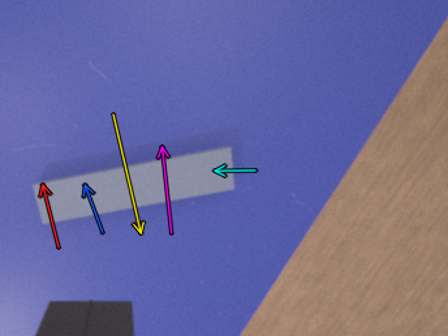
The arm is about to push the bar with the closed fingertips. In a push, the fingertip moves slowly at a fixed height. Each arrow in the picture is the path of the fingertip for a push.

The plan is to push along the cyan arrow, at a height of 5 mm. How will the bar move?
It slides along with almost no turn.
